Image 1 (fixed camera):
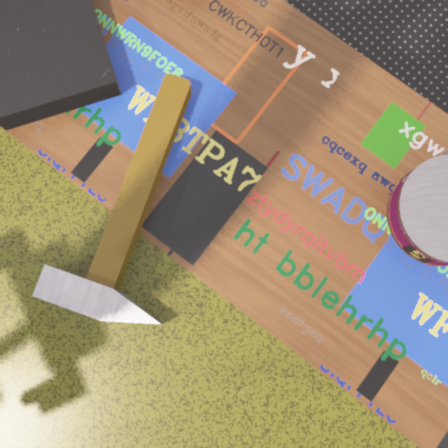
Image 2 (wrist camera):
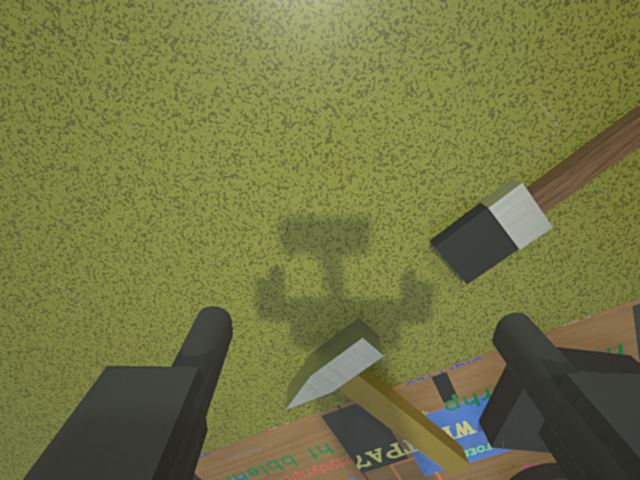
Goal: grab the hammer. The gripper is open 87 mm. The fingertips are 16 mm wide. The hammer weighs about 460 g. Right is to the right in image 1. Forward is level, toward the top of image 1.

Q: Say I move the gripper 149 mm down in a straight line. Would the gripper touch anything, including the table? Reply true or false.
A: true
